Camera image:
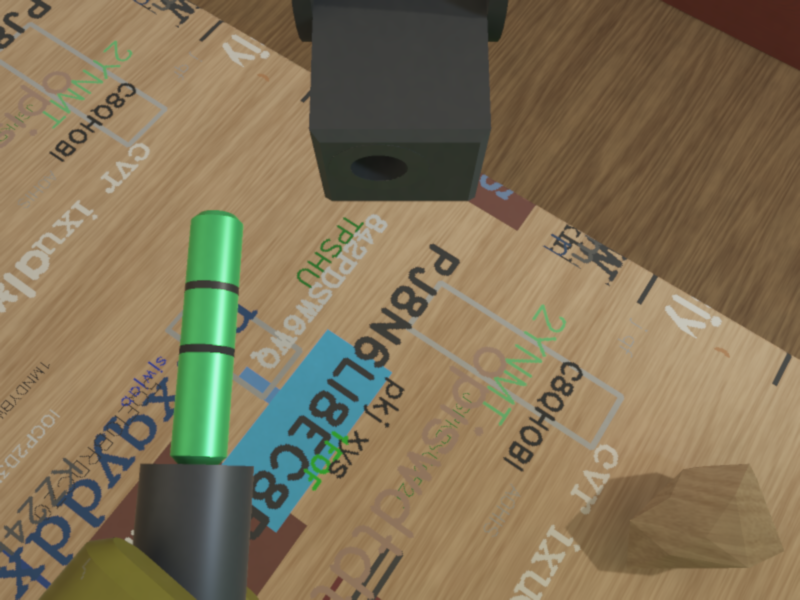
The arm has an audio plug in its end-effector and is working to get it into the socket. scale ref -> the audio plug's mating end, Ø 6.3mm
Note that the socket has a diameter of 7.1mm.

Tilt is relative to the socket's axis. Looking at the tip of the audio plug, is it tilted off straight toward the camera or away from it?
Toward
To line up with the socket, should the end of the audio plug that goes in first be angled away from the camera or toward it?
away
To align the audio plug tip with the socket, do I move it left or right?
Right
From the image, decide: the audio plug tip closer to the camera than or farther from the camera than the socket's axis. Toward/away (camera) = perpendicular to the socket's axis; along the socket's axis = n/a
Farther
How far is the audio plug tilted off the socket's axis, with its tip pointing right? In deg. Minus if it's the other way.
1
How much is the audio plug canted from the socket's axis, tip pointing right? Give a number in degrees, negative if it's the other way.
1
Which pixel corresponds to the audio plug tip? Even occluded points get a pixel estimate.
[217, 215]
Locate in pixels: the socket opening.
[379, 168]
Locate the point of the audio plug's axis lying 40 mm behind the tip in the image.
[190, 556]
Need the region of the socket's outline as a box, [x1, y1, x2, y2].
[350, 155, 407, 180]
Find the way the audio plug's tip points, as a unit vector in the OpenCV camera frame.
[0.02, -0.97, 0.23]
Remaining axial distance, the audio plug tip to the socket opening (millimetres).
5.4 mm
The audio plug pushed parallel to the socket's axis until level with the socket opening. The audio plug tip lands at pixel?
[220, 175]
